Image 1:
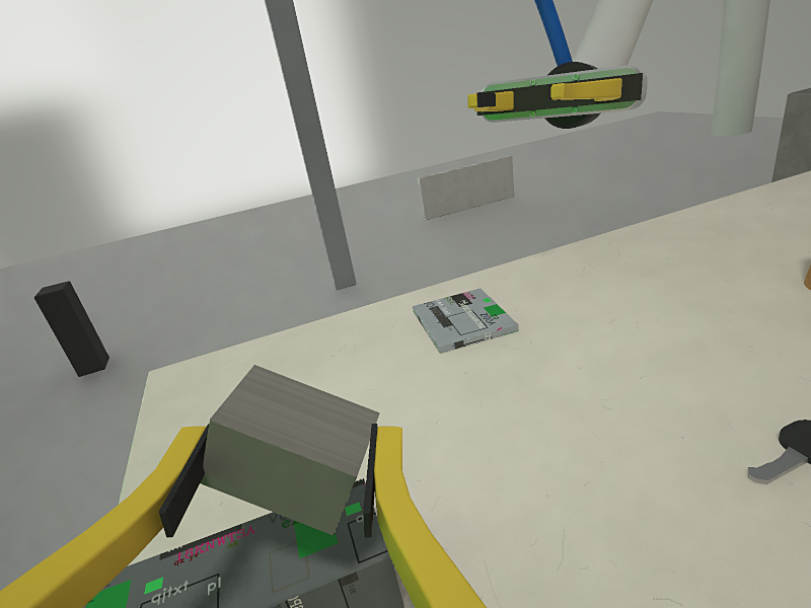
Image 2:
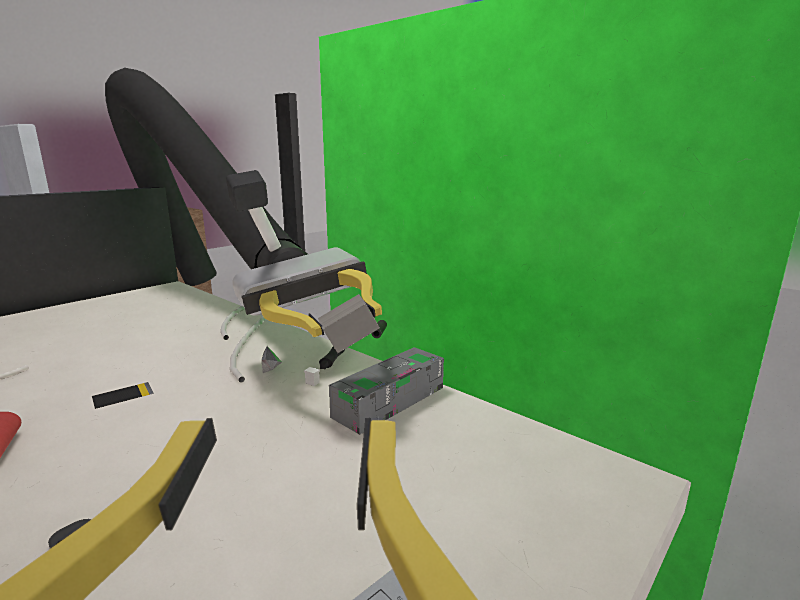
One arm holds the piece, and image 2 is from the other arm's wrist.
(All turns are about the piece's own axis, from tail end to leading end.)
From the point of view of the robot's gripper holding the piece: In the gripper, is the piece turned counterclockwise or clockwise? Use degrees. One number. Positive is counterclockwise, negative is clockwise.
-18
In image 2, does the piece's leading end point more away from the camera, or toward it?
toward
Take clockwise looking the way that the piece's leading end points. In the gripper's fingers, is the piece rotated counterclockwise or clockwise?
clockwise
